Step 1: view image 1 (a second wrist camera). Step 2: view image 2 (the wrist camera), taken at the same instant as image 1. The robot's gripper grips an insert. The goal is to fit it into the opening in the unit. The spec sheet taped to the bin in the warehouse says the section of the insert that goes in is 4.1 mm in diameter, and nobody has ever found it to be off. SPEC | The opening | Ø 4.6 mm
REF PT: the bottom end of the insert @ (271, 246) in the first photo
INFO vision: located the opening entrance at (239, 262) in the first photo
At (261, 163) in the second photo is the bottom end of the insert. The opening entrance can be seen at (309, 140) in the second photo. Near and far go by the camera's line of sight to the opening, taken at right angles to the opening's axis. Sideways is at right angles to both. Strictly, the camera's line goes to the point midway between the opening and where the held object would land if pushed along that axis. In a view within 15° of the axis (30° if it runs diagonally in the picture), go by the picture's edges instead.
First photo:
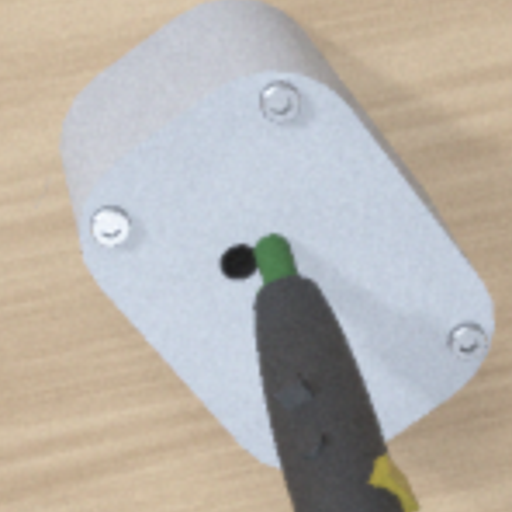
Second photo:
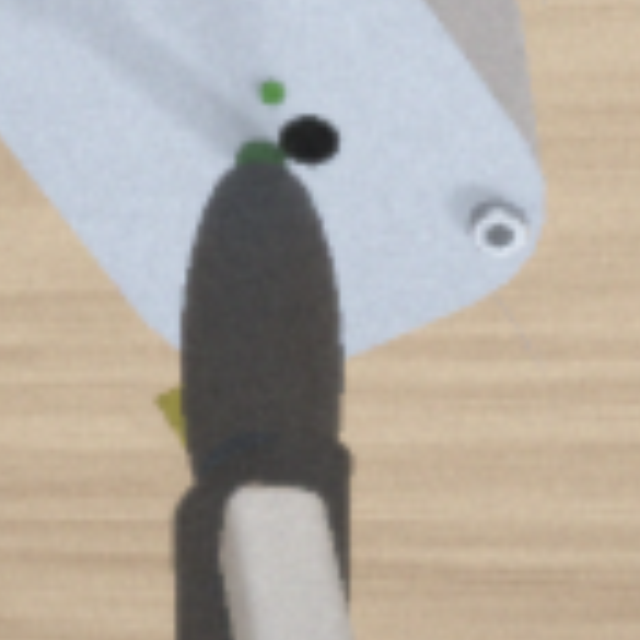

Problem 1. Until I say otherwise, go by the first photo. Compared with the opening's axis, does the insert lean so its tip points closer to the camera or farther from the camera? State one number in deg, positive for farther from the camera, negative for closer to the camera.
-14

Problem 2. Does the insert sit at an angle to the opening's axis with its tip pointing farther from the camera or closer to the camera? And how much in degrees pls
14° closer
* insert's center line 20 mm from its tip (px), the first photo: (311, 380)
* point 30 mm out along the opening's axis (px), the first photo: (298, 414)
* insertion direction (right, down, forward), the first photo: [-0.15, -0.40, 0.91]
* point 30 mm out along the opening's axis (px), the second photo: (313, 420)
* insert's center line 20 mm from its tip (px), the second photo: (261, 279)
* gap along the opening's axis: 1 mm
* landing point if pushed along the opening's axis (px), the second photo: (261, 158)
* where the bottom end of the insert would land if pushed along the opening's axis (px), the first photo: (270, 244)

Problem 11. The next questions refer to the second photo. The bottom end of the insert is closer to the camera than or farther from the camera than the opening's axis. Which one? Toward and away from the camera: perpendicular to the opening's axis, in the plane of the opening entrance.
farther

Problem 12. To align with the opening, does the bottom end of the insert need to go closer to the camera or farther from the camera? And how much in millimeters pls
2 mm closer
